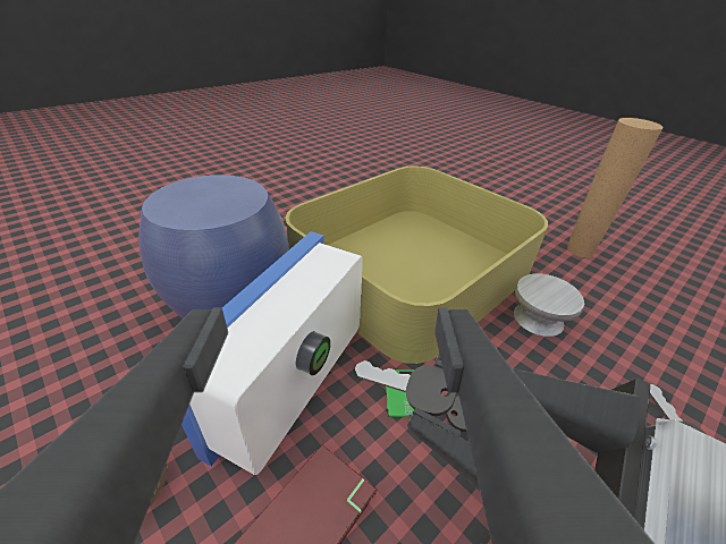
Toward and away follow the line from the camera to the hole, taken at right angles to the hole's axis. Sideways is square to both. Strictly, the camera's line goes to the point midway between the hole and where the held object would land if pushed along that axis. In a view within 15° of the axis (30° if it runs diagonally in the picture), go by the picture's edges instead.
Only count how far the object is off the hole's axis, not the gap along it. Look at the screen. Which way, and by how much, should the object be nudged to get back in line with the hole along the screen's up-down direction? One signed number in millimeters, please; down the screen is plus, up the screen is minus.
+1.6 mm

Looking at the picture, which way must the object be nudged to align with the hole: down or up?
Down

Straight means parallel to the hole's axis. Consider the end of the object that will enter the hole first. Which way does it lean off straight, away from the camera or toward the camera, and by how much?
Away from the camera, 6.7°

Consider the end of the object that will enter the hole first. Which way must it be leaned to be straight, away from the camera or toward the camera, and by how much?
Toward the camera, 6.7°

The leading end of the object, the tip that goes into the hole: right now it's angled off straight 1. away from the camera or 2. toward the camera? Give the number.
1

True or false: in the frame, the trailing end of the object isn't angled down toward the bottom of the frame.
True
